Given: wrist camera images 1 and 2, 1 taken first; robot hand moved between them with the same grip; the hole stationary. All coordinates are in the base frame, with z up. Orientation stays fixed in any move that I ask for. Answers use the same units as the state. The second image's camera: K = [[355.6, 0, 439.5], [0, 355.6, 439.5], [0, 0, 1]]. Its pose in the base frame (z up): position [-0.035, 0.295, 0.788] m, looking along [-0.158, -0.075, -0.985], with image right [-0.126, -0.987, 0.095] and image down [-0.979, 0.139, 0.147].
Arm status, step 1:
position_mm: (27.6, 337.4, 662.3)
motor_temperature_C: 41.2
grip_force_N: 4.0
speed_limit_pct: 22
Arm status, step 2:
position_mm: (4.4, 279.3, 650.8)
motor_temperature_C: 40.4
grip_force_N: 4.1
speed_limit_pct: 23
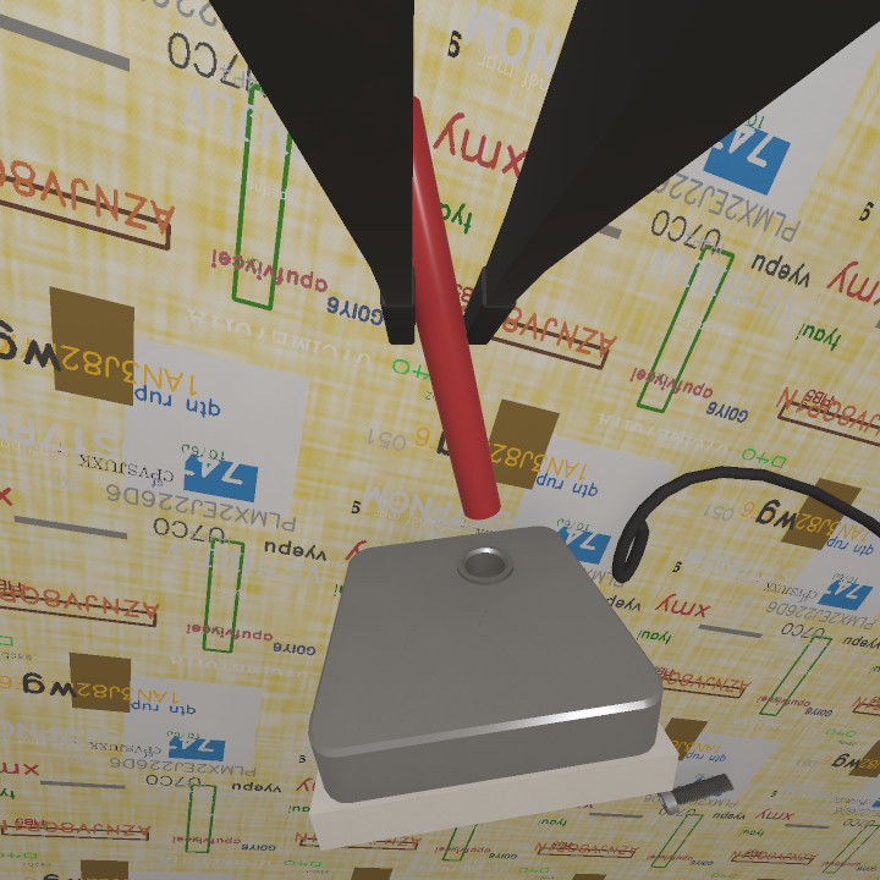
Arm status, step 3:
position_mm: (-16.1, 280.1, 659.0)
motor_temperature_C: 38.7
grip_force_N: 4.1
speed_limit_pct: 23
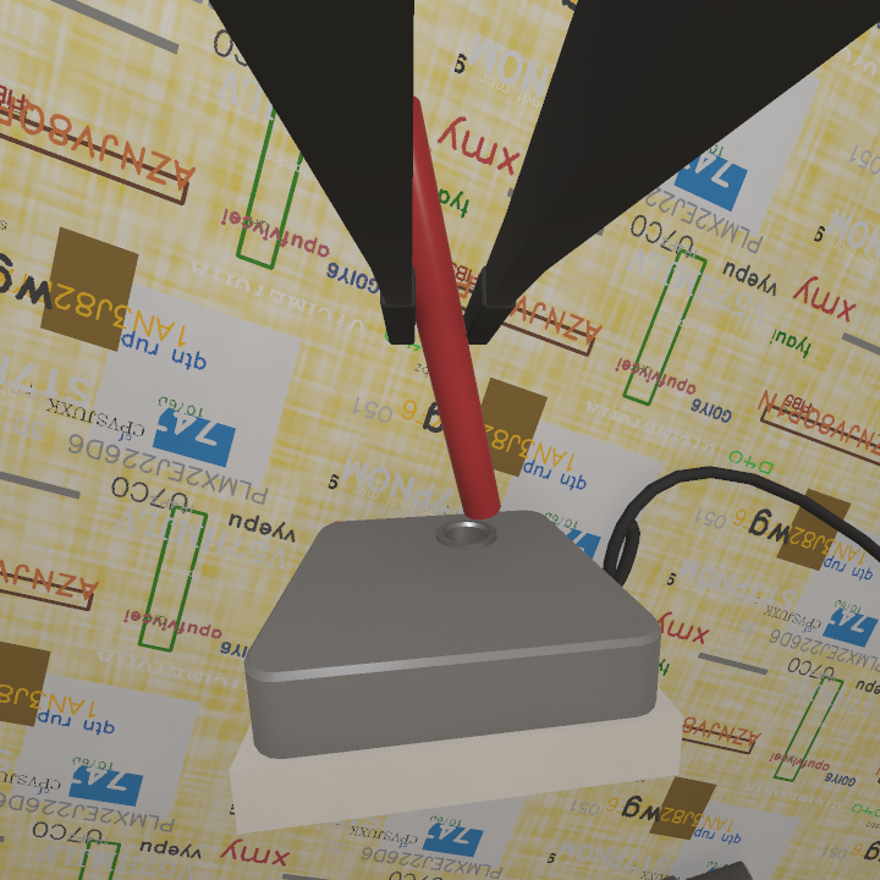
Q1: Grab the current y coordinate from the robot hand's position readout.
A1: 280.1 mm
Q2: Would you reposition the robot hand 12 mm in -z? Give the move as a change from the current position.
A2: (0.0, 0.0, -12.0)
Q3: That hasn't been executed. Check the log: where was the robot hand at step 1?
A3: (27.6, 337.4, 662.3)
